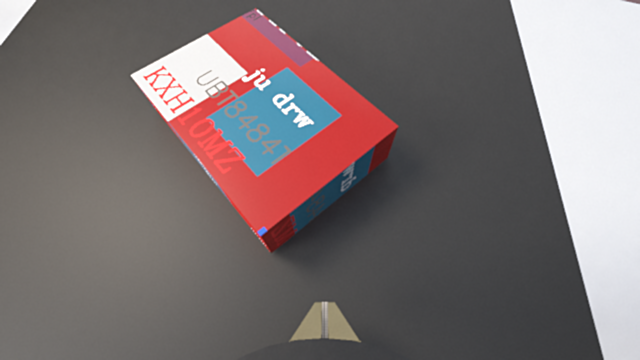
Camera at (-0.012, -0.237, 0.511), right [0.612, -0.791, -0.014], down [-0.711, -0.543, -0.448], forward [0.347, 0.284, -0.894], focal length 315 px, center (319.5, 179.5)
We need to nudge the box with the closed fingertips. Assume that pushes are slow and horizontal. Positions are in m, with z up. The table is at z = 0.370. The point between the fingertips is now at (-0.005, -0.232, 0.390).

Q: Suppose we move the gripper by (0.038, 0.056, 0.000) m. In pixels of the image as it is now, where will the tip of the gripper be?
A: (275, 155)

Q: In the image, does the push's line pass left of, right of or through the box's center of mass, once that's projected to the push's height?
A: Through it

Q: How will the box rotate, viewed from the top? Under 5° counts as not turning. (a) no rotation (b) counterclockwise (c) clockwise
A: a

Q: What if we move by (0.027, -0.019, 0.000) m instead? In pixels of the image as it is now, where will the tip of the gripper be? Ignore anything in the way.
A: (409, 282)

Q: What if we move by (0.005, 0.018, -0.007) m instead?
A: (296, 270)

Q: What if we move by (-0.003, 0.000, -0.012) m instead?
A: (320, 318)
